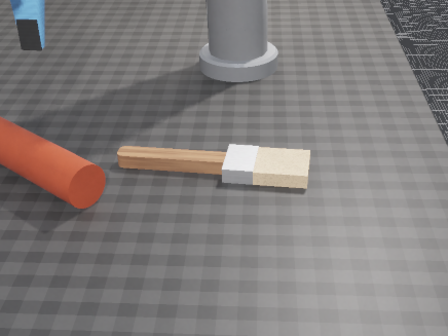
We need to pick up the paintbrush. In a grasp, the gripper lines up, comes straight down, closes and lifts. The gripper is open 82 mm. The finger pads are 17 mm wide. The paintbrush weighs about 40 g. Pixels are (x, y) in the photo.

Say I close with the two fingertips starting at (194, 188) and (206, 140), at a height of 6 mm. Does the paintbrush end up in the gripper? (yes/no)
yes
